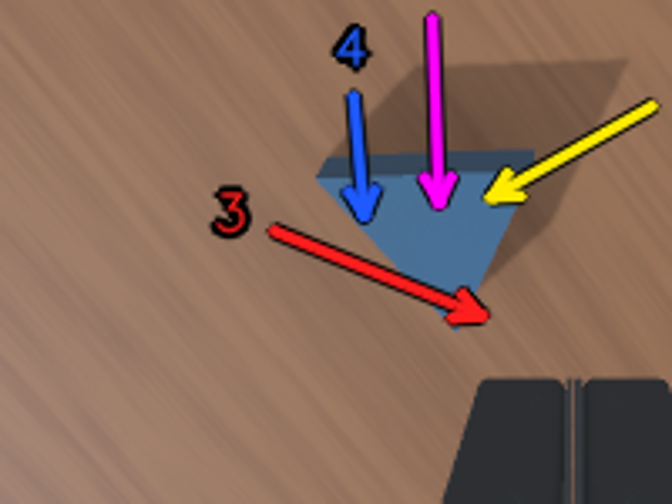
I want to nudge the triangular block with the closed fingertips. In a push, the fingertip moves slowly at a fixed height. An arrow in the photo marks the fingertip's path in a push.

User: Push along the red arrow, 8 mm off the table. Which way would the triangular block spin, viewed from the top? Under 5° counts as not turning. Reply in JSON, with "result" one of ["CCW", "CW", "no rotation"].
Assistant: {"result": "CCW"}
